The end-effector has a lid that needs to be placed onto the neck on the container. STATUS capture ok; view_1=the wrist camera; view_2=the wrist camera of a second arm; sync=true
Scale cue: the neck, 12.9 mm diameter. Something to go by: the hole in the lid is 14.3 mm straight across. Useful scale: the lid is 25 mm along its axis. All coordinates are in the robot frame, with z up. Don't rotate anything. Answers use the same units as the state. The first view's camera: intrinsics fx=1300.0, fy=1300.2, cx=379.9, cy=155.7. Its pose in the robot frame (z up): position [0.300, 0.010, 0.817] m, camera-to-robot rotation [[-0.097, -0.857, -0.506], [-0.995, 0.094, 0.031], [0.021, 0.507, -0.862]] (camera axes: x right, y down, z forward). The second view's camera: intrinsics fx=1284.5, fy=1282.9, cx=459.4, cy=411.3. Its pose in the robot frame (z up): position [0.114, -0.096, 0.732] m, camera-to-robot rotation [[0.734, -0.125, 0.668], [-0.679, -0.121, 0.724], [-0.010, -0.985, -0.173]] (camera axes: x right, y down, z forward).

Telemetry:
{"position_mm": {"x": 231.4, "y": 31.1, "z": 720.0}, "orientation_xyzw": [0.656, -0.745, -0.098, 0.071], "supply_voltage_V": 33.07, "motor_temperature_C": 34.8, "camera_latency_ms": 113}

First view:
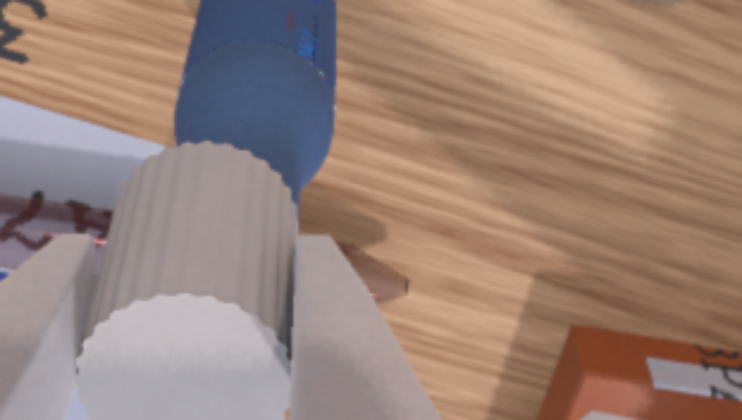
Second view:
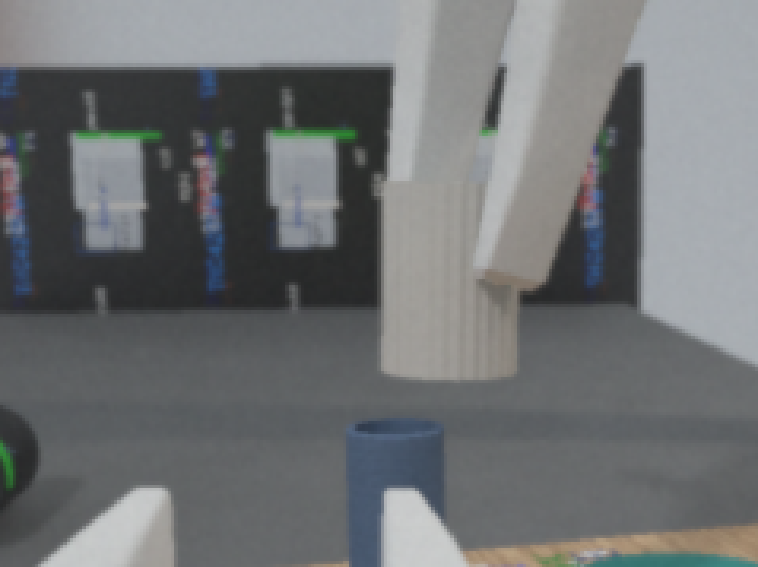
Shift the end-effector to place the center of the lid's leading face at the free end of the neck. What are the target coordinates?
{"x": 221.1, "y": 30.3, "z": 713.7}
